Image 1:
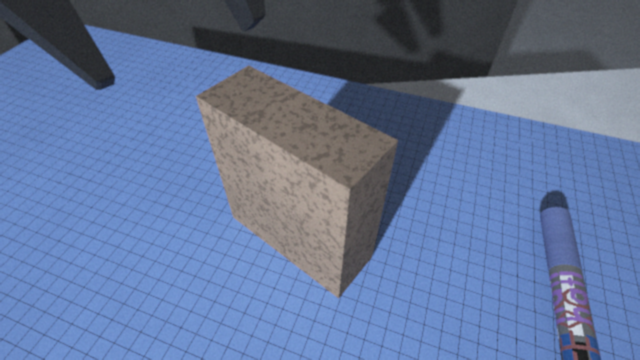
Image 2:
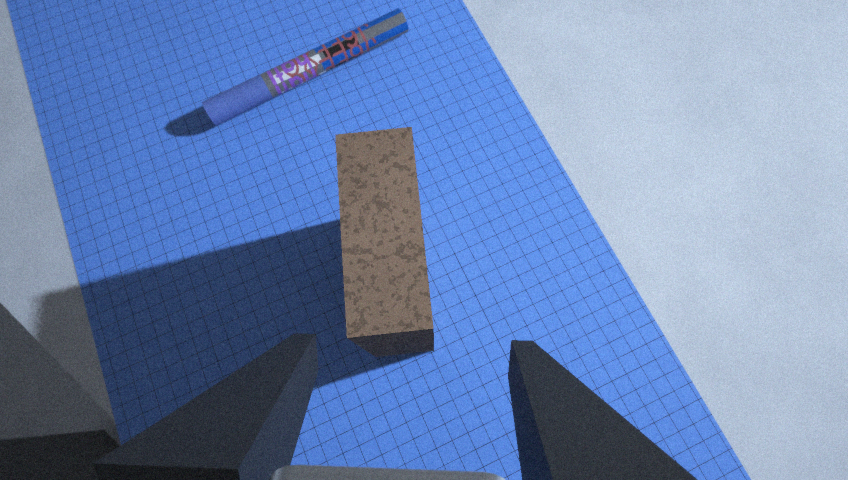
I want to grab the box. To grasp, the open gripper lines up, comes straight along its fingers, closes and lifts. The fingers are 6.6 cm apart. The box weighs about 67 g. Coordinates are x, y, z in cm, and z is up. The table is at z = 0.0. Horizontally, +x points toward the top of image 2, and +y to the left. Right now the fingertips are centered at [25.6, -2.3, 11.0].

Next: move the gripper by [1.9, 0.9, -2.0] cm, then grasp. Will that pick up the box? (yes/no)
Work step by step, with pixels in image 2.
Open fingertips: [309, 307] and [477, 312]
Their height above the table: 8.9 cm
Way in: clear.
The fingers overlap it by 1.2 cm from their tips.
Width at the pads: 3.4 cm
Once gripped, the pads press on it head-on.
Weight: about 67 g
Center of mass: [391, 256]
The pads can hold that.
Answer: yes

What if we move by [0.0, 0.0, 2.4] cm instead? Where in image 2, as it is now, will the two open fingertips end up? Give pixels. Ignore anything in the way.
[298, 344] and [521, 351]

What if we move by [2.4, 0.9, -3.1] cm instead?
[317, 299] and [475, 303]

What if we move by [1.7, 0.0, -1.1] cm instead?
[326, 307] and [503, 312]

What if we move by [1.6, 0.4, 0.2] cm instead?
[308, 303] and [497, 308]

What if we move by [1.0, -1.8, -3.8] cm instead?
[380, 334] and [538, 339]

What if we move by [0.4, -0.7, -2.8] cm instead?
[350, 346] and [516, 351]

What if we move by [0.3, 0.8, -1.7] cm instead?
[307, 347] and [482, 353]

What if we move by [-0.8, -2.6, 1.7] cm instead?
[386, 373] and [603, 380]
